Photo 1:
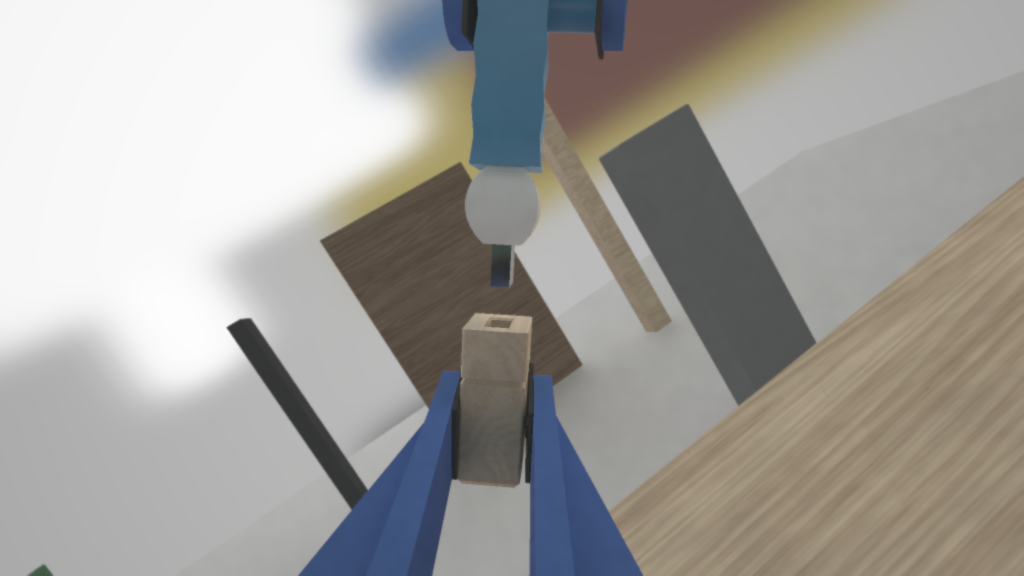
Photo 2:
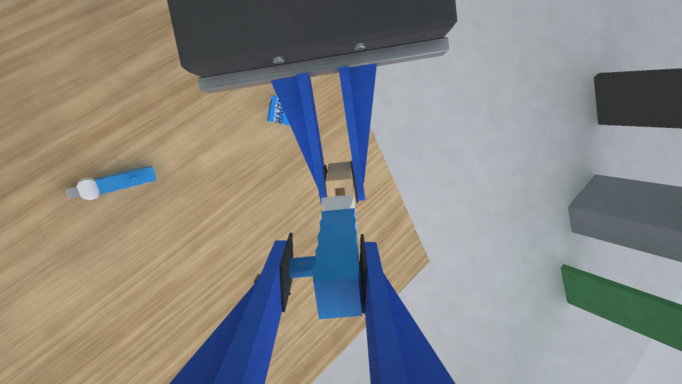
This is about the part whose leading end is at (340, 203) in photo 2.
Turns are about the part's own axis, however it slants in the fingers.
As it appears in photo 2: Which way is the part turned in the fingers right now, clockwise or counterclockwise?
Counterclockwise
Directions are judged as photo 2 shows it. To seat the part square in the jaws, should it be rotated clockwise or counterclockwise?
Clockwise
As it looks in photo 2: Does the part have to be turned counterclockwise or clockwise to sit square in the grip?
Clockwise
